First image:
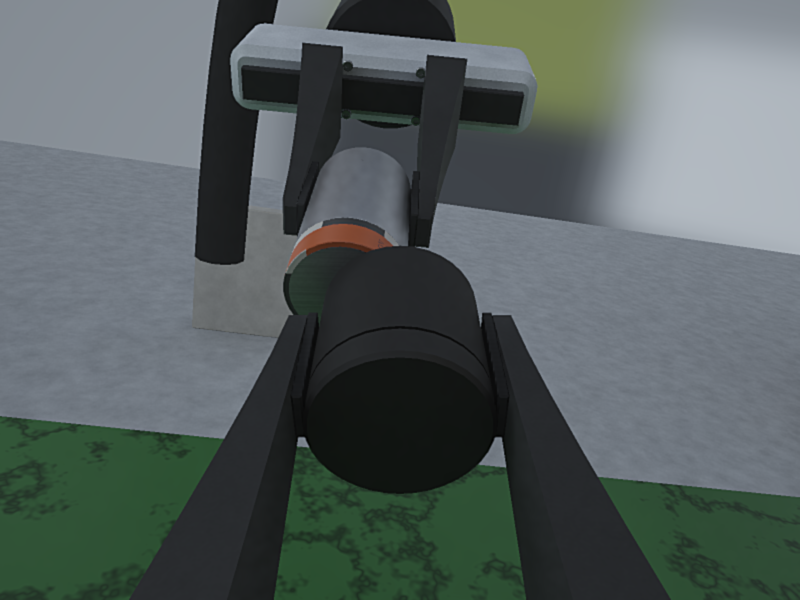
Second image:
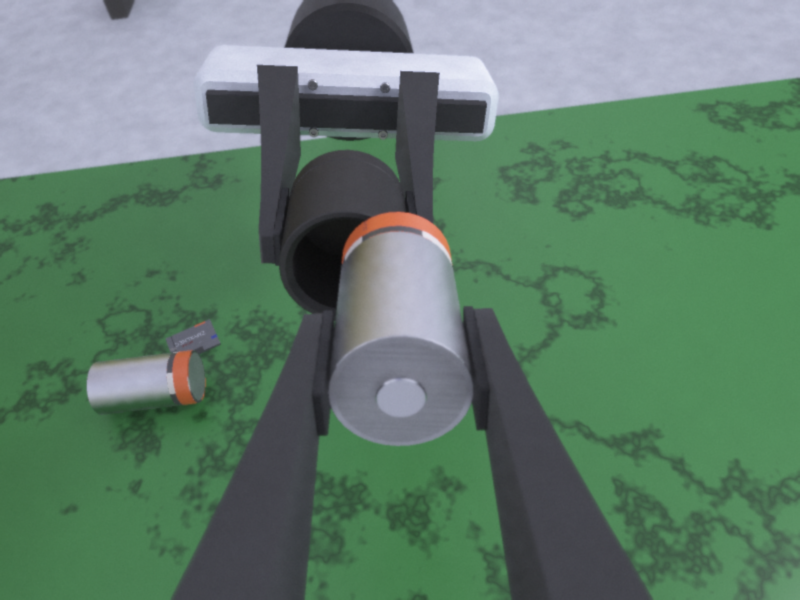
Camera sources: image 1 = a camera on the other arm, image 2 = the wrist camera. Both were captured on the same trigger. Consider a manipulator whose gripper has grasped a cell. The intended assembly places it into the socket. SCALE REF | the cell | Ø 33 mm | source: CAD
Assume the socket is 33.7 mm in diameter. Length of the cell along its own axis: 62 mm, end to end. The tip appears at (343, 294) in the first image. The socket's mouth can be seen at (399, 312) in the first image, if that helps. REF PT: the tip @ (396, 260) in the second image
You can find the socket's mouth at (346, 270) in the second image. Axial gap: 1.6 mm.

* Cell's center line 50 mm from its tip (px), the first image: (360, 206)
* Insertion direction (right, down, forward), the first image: [0.00, 0.54, -0.84]
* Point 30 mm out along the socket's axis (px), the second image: (345, 331)
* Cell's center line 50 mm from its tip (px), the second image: (400, 364)
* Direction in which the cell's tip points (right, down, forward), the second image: [-0.02, -0.55, 0.84]
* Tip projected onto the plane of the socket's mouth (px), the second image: (396, 257)
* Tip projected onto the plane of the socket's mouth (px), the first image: (343, 297)

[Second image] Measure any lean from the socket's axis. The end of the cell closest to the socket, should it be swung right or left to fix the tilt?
It should be swung left.

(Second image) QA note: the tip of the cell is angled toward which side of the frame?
Right

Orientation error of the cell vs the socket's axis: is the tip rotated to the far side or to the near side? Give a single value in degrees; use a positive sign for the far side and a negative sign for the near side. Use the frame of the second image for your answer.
3

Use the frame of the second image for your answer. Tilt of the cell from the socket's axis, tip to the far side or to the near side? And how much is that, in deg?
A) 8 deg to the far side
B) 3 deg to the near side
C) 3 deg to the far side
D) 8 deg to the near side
C

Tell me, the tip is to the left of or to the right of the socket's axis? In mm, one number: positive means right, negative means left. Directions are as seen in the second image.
15

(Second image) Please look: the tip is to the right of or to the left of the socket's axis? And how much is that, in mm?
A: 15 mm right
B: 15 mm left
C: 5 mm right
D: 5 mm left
A

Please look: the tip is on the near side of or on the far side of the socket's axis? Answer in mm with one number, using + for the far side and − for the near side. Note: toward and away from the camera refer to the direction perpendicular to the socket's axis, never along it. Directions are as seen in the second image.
-4

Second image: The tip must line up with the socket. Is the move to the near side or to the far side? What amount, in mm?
Far side, 4 mm

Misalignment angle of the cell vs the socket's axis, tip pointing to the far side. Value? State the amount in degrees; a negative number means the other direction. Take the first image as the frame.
3

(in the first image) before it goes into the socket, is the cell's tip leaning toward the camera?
no
